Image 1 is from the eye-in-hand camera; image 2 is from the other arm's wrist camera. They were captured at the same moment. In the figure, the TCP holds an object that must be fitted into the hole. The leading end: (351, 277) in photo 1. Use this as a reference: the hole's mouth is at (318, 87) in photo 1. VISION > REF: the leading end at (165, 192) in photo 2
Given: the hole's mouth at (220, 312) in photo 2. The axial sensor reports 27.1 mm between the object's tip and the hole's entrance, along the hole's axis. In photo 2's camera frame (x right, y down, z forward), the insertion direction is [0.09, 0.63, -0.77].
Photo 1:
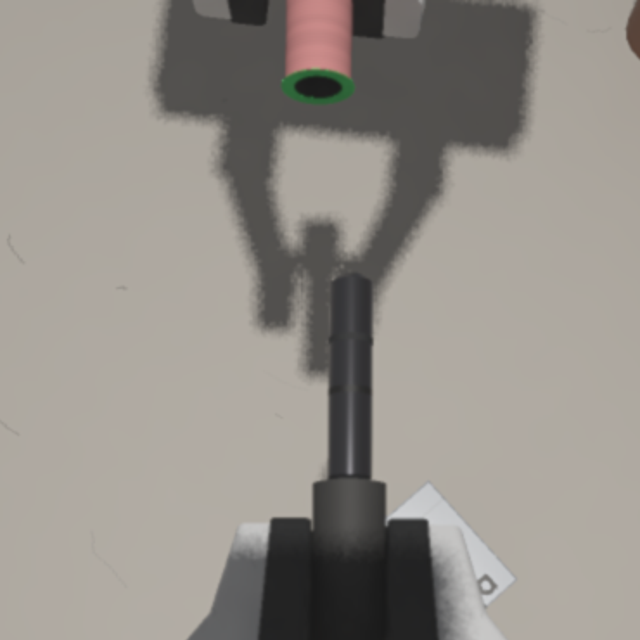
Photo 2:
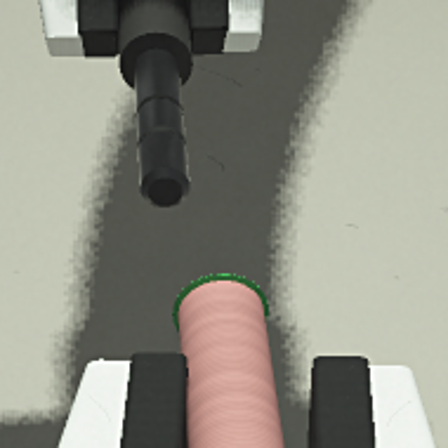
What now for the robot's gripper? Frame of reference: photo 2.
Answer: Tilt the object's back end 4 deg away from the camera, pivoting on its leading end. Move the object 5.2 mm right and 1.5 mm towards the camera. Then push it straight in.
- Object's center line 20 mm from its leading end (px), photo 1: (350, 414)
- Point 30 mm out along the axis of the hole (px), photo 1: (315, 293)
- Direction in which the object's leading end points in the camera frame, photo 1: [0.01, -0.99, 0.11]
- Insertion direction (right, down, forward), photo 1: [0.01, -1.00, 0.05]
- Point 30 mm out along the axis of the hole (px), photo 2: (204, 166)
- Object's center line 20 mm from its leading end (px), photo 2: (158, 103)
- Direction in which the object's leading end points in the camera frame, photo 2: [0.09, 0.68, -0.73]
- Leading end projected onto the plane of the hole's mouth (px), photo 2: (174, 327)
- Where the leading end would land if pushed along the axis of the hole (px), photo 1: (353, 93)
